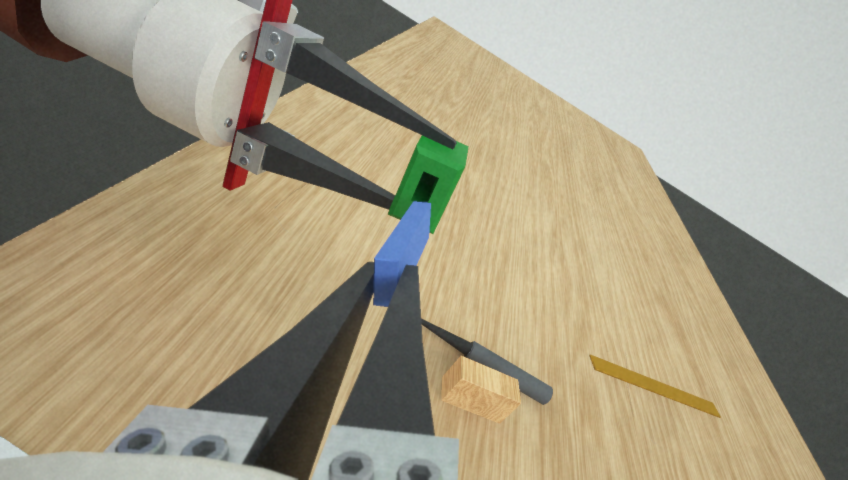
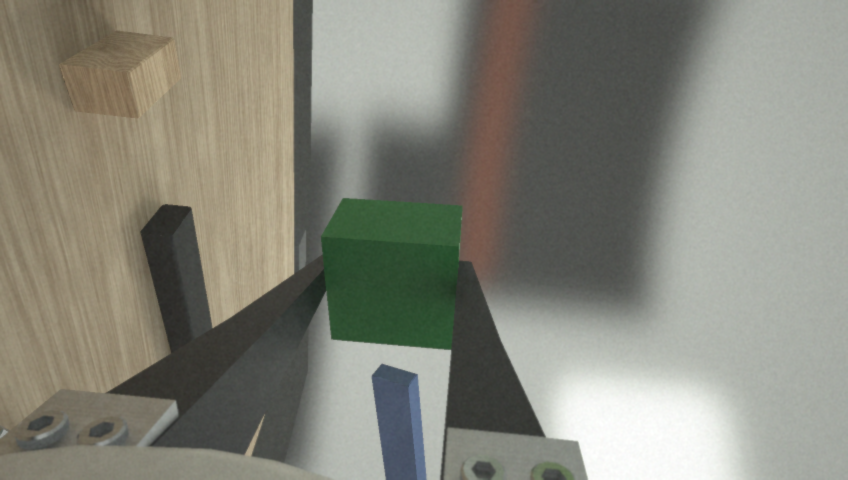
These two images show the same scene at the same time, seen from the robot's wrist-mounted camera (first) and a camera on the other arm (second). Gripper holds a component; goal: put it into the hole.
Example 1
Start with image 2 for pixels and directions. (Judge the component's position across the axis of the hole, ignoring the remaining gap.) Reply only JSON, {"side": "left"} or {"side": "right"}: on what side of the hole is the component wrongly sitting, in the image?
{"side": "left"}

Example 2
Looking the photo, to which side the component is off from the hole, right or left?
Left

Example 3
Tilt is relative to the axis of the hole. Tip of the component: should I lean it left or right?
Right.

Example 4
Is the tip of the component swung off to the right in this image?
No.

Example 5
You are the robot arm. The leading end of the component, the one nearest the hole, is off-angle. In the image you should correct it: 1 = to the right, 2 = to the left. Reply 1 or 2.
1

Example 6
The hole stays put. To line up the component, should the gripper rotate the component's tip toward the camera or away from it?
Rotate the tip 5° toward the camera.

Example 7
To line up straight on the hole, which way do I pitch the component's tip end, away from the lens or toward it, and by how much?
Toward the lens, 5°

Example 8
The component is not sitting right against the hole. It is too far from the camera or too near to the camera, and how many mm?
Too far from the camera, by 3.7 mm.

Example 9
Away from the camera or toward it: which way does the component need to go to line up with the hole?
toward

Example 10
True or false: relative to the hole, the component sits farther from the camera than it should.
True
